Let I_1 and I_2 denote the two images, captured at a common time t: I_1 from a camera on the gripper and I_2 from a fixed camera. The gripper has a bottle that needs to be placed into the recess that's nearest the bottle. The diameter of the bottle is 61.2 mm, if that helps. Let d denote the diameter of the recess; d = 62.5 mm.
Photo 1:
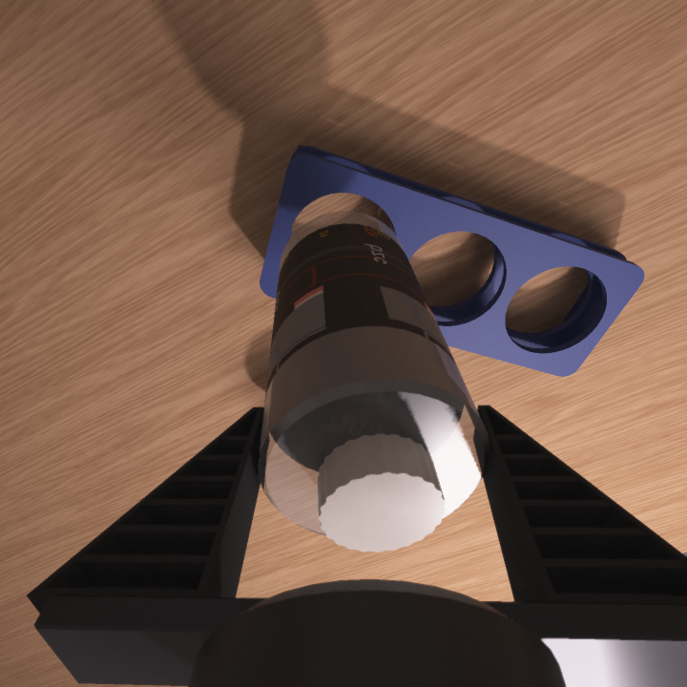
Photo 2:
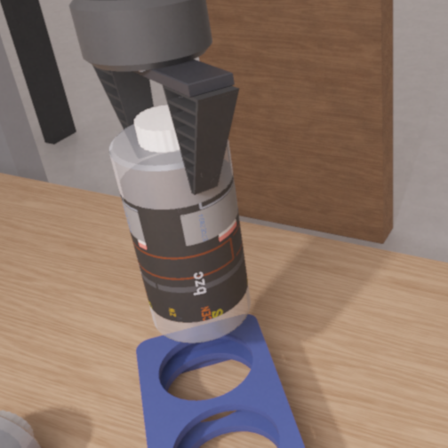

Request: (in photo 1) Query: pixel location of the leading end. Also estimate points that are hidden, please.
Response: (343, 271)
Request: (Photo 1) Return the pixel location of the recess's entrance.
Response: (342, 248)
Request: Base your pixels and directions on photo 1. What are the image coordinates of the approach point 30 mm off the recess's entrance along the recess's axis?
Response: (343, 269)
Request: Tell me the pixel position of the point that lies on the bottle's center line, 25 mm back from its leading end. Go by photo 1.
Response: (347, 296)
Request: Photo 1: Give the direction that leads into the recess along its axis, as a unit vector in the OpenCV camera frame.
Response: [-0.01, -0.55, 0.84]
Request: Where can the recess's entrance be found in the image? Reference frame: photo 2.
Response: (206, 364)
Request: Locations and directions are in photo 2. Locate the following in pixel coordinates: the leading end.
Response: (202, 309)
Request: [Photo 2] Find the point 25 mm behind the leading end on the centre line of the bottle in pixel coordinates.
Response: (196, 280)
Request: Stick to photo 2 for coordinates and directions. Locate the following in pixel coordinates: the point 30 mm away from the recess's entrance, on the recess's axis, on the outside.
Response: (199, 331)
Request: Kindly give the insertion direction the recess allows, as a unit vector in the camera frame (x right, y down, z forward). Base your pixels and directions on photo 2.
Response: [0.03, 0.85, 0.52]
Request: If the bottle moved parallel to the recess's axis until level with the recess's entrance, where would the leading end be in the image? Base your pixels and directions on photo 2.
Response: (213, 360)
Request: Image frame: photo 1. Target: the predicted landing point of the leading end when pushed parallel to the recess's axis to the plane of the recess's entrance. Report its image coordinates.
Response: (342, 238)
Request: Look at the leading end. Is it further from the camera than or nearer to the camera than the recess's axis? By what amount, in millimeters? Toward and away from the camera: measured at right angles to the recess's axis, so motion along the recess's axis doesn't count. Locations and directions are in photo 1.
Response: 5 mm nearer
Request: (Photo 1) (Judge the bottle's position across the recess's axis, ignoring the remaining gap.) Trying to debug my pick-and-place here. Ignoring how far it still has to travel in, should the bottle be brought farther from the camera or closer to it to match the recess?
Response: Farther
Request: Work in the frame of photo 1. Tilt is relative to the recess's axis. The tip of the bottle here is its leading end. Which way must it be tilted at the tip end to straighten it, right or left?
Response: right
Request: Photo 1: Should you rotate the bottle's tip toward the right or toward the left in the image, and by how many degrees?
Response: Toward the right, 3°
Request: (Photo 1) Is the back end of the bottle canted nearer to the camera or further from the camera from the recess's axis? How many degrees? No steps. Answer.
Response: 1° further
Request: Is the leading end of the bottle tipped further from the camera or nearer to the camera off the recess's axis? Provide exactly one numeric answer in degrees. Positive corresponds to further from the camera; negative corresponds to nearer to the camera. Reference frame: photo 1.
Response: -1
